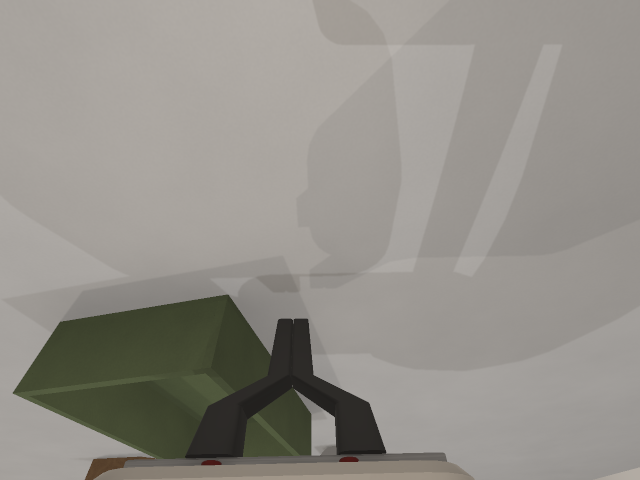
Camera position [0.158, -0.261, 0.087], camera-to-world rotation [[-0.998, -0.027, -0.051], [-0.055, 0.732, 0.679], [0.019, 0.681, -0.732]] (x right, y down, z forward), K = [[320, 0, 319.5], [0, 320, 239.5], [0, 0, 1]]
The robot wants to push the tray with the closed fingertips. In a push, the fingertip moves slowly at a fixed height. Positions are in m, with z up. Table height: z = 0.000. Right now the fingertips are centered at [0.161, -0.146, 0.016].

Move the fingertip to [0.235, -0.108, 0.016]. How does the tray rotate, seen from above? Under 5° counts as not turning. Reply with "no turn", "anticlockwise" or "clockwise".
anticlockwise
